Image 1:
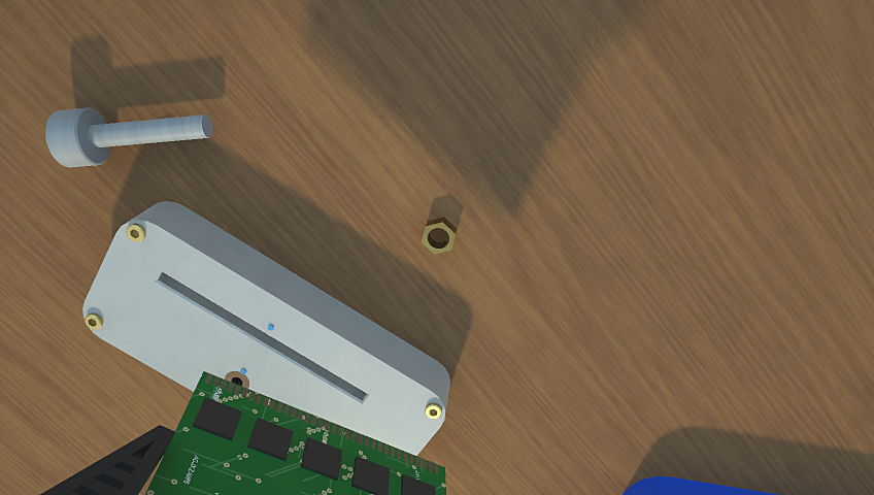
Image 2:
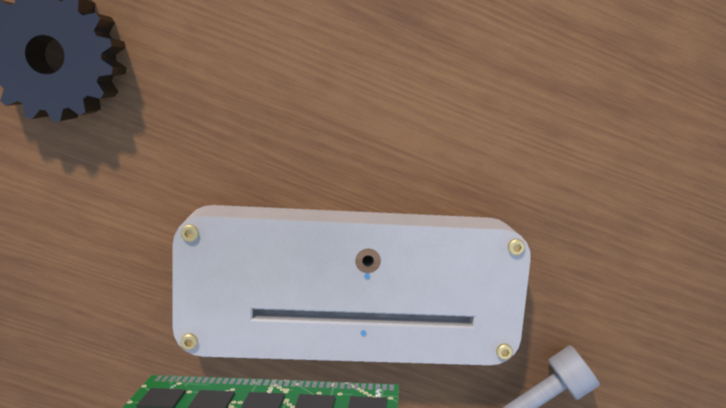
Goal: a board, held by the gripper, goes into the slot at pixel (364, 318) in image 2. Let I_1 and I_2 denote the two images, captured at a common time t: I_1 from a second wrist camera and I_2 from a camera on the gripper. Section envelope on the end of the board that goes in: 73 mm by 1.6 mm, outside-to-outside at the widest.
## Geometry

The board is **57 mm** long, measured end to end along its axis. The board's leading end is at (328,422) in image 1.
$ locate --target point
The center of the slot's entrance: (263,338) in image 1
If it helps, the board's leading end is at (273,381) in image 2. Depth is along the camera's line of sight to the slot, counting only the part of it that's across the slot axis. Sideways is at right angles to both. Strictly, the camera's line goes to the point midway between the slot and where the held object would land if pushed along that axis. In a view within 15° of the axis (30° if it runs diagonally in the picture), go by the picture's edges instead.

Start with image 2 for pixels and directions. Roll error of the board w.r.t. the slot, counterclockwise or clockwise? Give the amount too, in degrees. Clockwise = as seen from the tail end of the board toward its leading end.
counterclockwise, 4°

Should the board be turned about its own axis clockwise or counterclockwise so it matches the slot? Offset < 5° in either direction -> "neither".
neither

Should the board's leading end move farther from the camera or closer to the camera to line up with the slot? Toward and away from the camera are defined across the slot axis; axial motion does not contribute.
closer

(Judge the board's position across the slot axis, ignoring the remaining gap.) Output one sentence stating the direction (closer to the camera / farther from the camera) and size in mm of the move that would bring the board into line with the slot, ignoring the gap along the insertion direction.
Move it 7 mm closer to the camera.

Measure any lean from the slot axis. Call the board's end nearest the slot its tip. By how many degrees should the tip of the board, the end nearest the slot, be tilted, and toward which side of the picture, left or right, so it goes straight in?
8° to the left

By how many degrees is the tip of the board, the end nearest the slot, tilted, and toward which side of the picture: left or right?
8° to the right

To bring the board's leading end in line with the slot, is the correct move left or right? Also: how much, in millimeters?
right, 28 mm

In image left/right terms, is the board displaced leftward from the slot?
Yes
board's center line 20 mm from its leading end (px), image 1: (318,477)
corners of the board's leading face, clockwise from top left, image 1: (209,372), (440,465), (438,468), (207,377)
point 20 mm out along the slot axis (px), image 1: (240,373)
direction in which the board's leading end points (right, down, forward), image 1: [-0.02, -0.46, 0.89]
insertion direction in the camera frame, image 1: [0.11, -0.39, 0.91]
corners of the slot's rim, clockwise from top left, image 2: (252,309), (474,317), (473,326), (252,319)
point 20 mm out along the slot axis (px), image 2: (368,342)
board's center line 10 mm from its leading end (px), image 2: (265,398)
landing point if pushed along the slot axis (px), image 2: (279,340)
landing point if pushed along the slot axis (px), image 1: (352,365)
